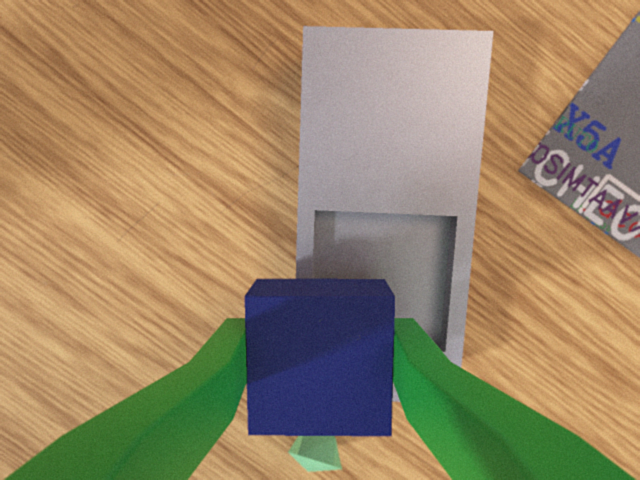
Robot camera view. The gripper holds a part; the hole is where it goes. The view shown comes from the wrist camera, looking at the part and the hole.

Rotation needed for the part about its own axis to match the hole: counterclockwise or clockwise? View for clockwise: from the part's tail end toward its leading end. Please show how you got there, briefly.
Across its leading end, its midline runs from x=258, y=339 to x=383, y=339
Matched to the hole, that would run from x=258, y=337 to x=383, y=342
So it's rolled about 2° counterclockwise
Final answer: clockwise

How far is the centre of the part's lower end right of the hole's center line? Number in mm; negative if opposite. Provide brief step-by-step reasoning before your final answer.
Leading end at x=320, y=339, hole at x=381, y=282
Gap along the axis ≈ 1.9 mm
Pushed straight in, it lands at x=320, y=337
Its miss has a component of 65.0 px left
Scale that way ≈ 3.23 px/mm
Offset = 65.0 / 3.23 = 20.1 mm
Final answer: -20.1

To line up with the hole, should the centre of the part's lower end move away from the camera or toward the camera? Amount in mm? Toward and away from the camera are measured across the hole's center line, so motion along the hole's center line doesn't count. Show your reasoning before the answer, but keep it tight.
Leading end at x=320, y=339, hole at x=381, y=282
Gap along the axis ≈ 1.9 mm
Pushed straight in, it lands at x=320, y=337
Its miss has a component of 50.2 px away from the camera
Scale that way ≈ 3.11 px/mm
Offset = 50.2 / 3.11 = 16.1 mm
Final answer: toward, 16.1 mm

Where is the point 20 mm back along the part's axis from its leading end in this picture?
x=319, y=367

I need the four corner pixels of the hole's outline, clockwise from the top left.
x=314, y=210, x=457, y=216, x=445, y=351, x=309, y=344

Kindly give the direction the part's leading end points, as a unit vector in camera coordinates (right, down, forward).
[0.01, -0.14, 0.99]
